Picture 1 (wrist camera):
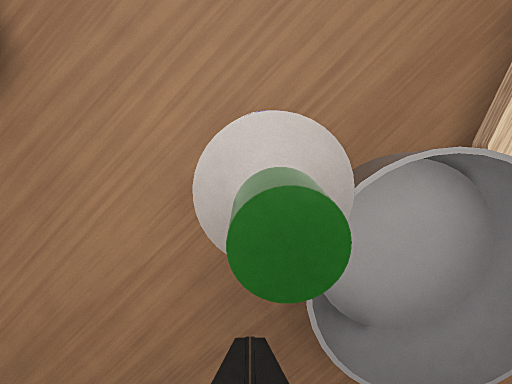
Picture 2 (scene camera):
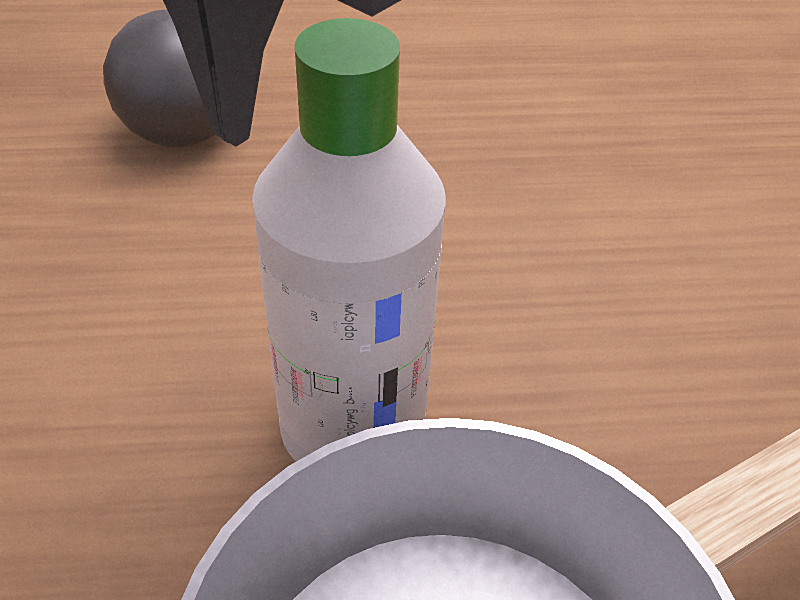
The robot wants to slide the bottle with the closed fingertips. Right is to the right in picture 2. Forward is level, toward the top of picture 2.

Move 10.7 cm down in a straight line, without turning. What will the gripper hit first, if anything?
The bottle
